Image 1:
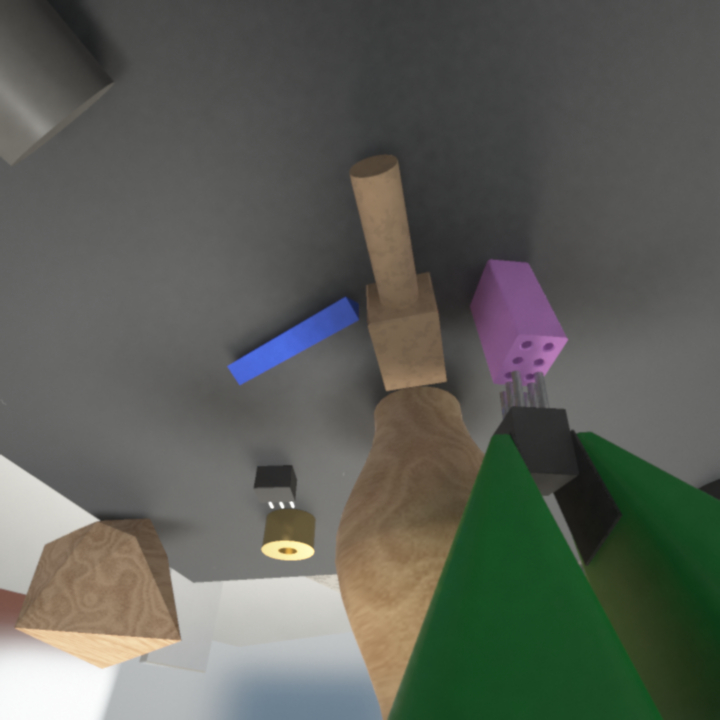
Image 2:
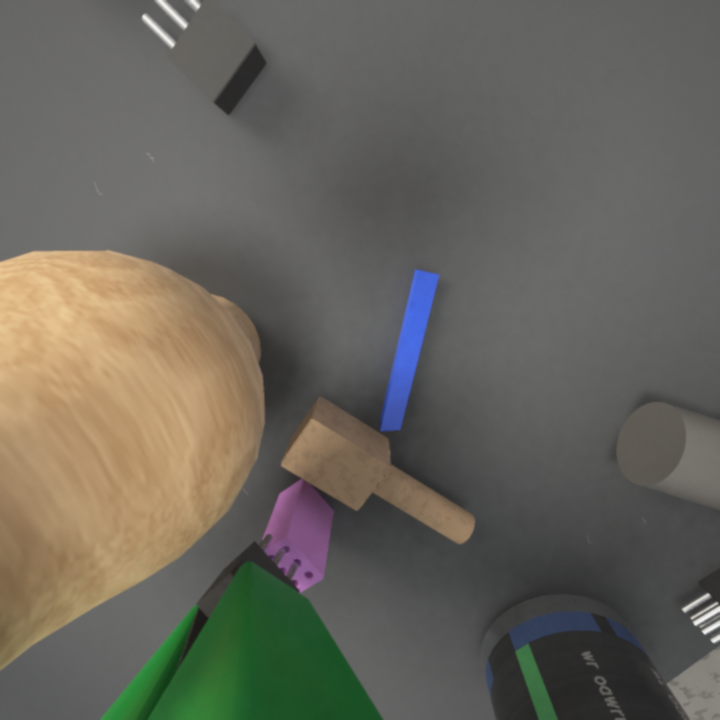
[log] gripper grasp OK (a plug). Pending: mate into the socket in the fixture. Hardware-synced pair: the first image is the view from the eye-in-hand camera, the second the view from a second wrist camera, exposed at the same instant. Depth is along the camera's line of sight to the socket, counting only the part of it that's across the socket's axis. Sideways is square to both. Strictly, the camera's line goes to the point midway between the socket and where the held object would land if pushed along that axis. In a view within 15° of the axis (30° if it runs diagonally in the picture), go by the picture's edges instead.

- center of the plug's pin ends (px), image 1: [520, 383]
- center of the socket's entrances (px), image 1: [528, 362]
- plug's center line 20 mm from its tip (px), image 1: [532, 464]
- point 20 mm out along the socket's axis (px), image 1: [557, 434]
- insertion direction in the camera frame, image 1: [0.00, -0.73, 0.69]
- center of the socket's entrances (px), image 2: [289, 567]
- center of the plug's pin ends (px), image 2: [275, 557]
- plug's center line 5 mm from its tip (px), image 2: [269, 567]
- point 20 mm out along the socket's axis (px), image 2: [273, 632]
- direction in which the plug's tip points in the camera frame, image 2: [0.14, -0.08, 0.99]
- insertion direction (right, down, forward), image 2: [0.06, -0.28, 0.96]
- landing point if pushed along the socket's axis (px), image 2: [276, 552]
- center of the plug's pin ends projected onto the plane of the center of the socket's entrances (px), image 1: [518, 378]
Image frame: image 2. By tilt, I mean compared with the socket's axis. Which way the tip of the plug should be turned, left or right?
It should be turned to the left.
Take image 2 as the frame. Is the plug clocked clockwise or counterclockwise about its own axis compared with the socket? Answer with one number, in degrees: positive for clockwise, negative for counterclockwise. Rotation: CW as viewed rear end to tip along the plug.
-8
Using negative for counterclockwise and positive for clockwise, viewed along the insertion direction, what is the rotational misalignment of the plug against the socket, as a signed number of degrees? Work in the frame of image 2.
-8°
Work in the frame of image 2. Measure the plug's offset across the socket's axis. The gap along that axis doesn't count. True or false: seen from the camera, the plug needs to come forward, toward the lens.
False
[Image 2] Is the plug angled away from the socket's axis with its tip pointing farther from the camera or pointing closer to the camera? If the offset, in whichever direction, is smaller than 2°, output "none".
farther
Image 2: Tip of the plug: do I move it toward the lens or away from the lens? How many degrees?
Toward the lens, 10°
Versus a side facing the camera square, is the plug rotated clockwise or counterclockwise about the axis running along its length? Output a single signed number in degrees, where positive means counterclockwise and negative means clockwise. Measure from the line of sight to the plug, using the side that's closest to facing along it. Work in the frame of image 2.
-15
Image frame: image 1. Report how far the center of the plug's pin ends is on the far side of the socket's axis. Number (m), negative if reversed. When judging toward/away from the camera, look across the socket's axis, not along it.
0.0047
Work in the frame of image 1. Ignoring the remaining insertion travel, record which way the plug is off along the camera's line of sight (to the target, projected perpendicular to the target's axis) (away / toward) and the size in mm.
Away, 4.7 mm
